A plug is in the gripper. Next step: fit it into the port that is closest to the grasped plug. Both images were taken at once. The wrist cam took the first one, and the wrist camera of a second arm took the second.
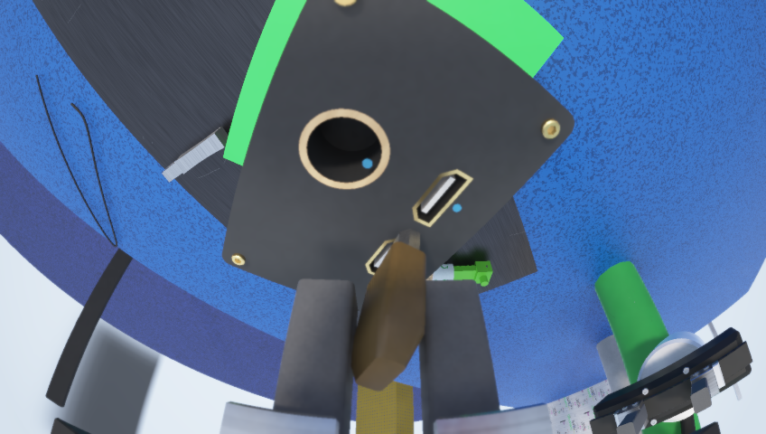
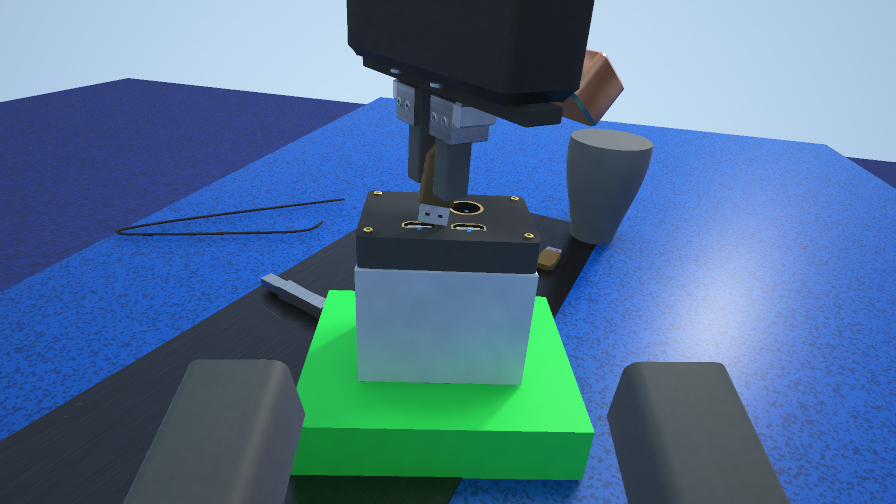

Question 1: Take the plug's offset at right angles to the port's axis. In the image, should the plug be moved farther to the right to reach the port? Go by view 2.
No
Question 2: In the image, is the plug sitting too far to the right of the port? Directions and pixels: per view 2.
Yes
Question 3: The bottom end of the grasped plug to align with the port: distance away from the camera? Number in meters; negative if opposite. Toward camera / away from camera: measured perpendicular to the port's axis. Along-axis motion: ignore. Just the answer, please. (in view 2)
0.000
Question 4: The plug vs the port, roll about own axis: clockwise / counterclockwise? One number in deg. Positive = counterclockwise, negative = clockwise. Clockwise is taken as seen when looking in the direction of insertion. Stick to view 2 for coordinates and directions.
5
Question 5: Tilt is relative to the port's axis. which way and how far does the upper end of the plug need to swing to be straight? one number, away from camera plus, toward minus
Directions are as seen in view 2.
-13°
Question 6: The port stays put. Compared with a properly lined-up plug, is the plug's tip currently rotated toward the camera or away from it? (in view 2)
The tip is rotated 13° toward the camera.
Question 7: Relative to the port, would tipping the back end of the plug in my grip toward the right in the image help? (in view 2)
No
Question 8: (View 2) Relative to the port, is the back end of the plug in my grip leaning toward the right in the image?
Yes
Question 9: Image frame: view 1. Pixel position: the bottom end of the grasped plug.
[399, 249]
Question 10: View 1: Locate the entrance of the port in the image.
[386, 257]
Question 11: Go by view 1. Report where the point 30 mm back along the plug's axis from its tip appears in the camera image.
[384, 344]
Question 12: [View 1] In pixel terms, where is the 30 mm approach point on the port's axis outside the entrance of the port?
[385, 365]
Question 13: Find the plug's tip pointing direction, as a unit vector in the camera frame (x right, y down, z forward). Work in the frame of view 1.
[0.13, -0.46, 0.88]
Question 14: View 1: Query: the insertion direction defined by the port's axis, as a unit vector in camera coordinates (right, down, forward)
[0.01, -0.66, 0.75]
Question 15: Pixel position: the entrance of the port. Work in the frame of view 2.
[419, 224]
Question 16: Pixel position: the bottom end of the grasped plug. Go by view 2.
[431, 223]
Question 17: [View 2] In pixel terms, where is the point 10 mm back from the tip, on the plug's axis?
[435, 202]
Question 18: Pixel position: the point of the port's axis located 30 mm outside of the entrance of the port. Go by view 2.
[421, 163]
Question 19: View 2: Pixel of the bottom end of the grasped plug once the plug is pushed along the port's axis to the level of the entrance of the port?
[431, 225]
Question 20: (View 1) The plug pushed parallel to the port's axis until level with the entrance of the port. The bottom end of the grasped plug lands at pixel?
[398, 245]
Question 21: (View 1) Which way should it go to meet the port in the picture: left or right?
Left
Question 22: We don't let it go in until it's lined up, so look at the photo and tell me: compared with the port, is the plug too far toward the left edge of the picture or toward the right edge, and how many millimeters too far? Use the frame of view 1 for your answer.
Toward the right edge, 3 mm
